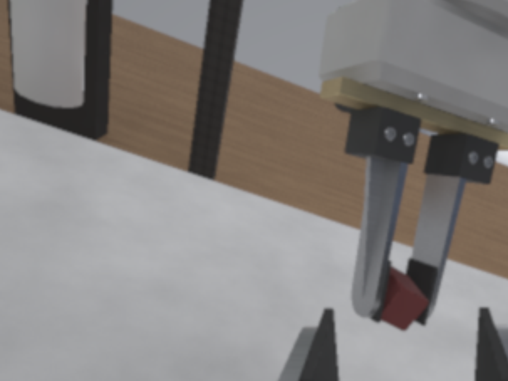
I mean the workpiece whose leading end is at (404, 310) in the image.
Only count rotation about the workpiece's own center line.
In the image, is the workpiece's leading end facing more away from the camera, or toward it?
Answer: toward
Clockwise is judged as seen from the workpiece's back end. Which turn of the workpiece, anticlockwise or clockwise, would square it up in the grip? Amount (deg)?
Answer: 20° clockwise
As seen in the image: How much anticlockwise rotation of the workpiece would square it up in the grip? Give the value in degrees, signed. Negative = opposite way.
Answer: 20
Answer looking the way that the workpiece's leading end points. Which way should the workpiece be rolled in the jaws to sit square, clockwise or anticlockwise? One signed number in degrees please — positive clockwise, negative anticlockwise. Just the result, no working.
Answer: 20
